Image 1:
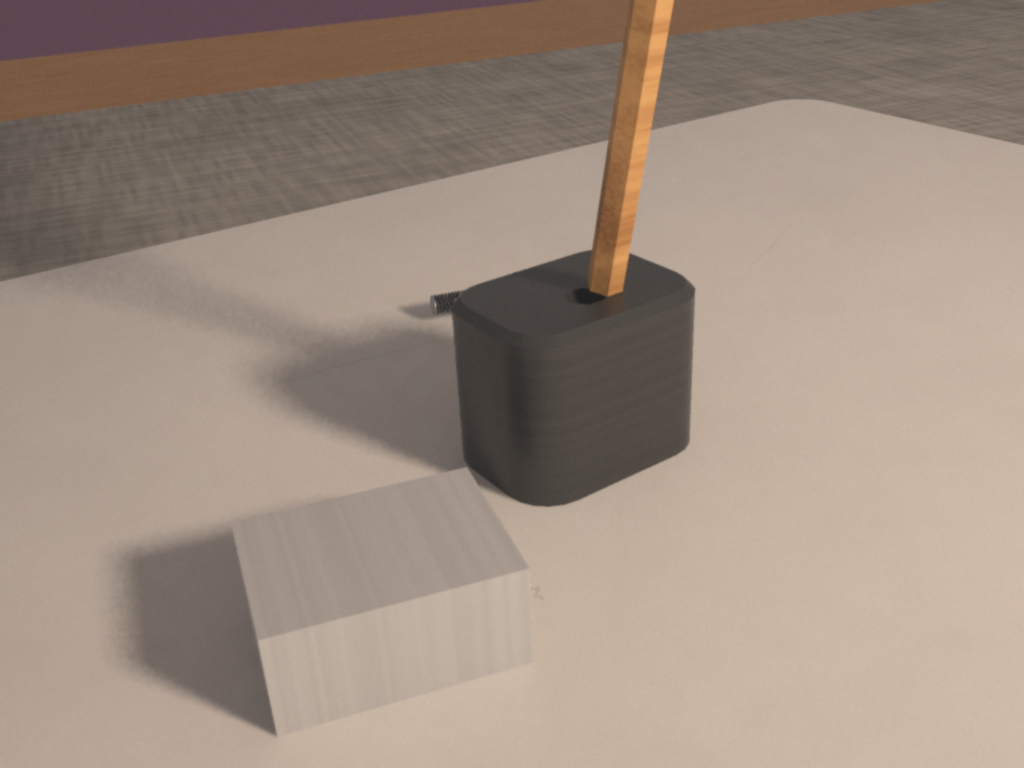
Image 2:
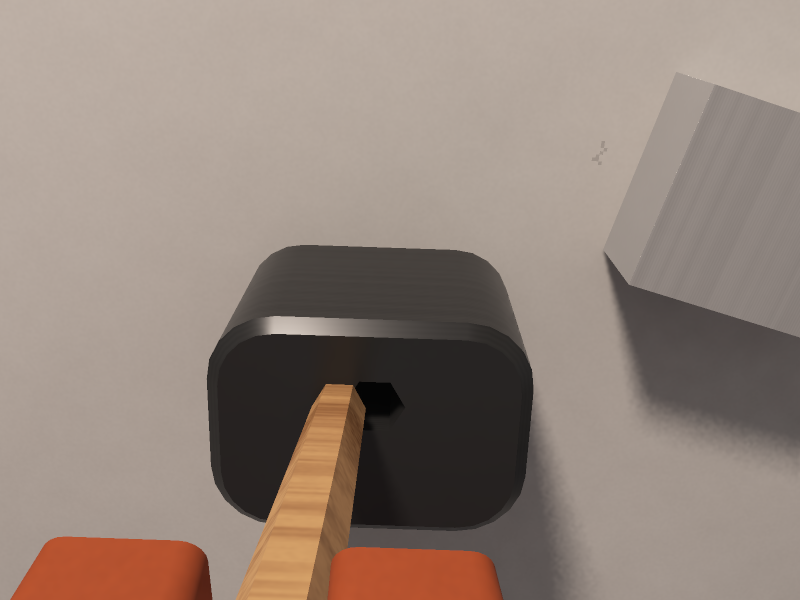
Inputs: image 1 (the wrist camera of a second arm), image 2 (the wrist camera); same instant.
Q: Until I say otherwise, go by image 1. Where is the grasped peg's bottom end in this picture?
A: [604, 285]

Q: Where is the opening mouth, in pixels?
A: [585, 296]

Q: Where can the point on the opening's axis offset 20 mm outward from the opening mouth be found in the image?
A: [583, 199]

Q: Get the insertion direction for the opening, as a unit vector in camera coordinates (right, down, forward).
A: [0.05, 0.88, 0.47]

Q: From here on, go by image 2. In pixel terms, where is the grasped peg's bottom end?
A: [338, 407]

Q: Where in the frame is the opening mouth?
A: [374, 406]

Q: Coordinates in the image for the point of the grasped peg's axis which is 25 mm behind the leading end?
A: [324, 461]

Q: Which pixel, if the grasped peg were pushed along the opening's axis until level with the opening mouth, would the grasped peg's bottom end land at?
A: [339, 404]

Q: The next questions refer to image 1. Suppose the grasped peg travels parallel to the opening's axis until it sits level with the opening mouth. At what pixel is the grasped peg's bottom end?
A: [604, 289]

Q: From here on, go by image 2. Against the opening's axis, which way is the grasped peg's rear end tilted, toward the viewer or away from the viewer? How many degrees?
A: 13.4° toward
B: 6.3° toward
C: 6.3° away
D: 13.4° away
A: A

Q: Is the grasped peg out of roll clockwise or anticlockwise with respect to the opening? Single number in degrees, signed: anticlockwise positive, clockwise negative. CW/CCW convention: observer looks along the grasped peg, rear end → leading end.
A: -0.4

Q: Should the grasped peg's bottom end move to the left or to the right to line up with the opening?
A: Right

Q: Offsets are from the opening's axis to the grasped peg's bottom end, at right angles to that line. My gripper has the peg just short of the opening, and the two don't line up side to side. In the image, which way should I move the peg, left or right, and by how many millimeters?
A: Right, 4.9 mm

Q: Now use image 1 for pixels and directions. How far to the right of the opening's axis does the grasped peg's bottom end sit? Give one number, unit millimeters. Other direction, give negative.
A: 3.9
